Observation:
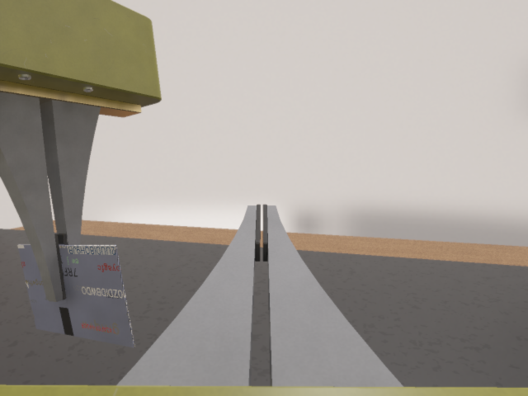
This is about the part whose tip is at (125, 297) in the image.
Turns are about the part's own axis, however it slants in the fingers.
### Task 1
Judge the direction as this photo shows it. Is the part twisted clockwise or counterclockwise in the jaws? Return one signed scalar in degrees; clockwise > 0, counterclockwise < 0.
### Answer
-5
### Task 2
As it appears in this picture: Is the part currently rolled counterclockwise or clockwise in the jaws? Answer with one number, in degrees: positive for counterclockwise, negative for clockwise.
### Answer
+5
